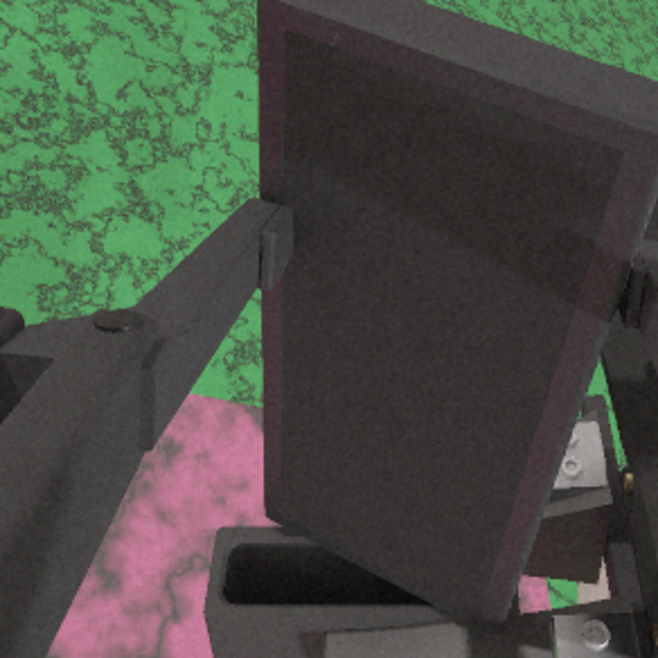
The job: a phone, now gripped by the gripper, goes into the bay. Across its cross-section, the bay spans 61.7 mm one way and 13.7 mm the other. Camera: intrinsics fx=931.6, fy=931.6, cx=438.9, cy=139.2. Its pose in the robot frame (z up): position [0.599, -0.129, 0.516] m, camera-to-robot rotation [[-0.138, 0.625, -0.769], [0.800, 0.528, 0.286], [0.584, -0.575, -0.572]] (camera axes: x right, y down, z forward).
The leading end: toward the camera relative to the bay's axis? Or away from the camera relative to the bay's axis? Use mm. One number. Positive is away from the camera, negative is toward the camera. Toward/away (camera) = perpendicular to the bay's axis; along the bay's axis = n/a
2
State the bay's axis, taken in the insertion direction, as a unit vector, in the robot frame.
[0.00, 0.54, -0.84]
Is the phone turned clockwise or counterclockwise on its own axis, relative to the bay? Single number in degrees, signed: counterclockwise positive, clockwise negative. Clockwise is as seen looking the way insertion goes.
-26
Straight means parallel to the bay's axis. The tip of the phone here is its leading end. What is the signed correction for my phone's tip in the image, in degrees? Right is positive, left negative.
3°
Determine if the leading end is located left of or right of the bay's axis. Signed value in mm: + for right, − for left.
5
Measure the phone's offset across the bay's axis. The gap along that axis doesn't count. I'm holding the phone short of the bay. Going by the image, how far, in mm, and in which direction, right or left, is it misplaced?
5 mm, right
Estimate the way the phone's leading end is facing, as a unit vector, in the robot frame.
[0.01, 0.50, -0.87]
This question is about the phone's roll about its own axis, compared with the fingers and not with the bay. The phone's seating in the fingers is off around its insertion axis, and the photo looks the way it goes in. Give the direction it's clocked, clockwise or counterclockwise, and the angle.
clockwise, 20°
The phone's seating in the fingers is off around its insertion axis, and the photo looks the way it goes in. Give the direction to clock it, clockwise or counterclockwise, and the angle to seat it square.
counterclockwise, 20°
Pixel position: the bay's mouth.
[364, 570]
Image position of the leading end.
[386, 555]
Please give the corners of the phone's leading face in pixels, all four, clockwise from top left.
[287, 485], [509, 597], [494, 633], [267, 515]
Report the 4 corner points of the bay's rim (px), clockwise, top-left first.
[229, 540], [499, 541], [504, 602], [220, 602]
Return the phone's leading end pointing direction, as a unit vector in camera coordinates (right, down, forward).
[-0.11, 0.76, 0.63]
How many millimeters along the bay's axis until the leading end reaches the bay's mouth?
3 mm
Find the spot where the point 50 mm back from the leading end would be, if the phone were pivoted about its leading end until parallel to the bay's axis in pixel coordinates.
[392, 428]
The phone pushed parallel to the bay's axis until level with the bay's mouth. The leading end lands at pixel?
[385, 561]
